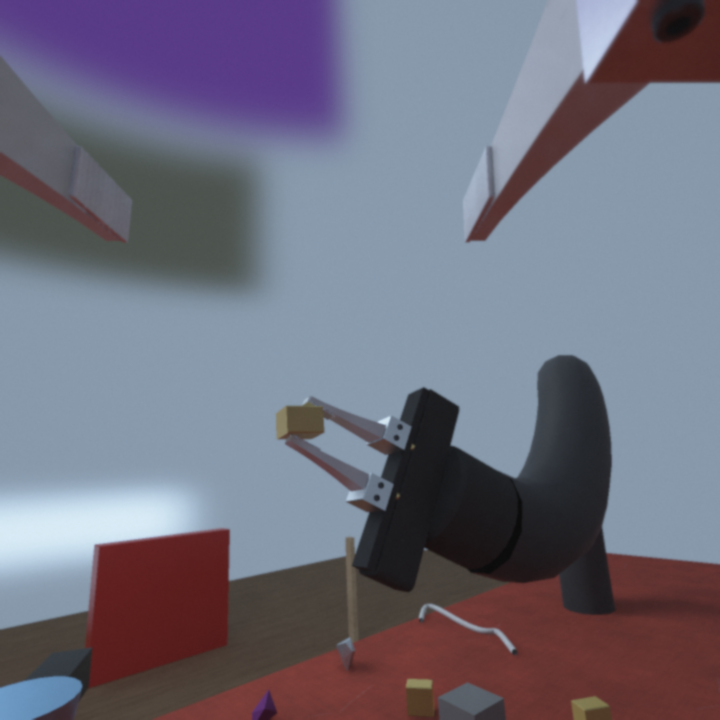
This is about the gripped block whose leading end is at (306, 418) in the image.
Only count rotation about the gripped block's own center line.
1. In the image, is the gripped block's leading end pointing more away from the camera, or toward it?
Toward

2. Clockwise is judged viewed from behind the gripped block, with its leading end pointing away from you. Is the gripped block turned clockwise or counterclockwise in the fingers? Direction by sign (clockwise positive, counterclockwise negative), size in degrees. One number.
+27.8

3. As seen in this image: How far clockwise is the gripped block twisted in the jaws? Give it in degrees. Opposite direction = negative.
-27.8
